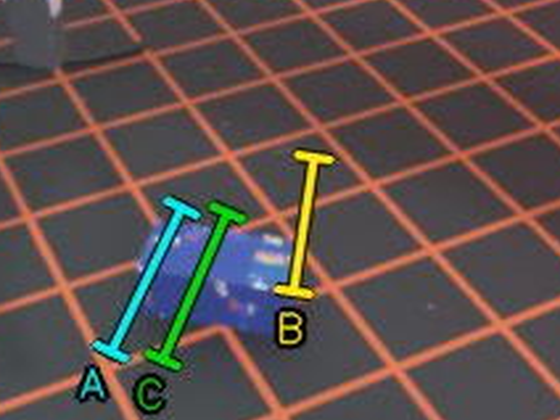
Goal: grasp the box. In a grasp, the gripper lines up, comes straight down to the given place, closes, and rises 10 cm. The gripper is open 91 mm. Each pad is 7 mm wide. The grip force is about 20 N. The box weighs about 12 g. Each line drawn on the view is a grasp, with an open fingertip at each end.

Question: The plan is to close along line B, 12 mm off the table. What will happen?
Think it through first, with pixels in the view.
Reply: Open fingertips: (293, 291) and (314, 157)
Way in: a finger hits the box at (293, 278).
Answer: A finger hits the box on the way in.
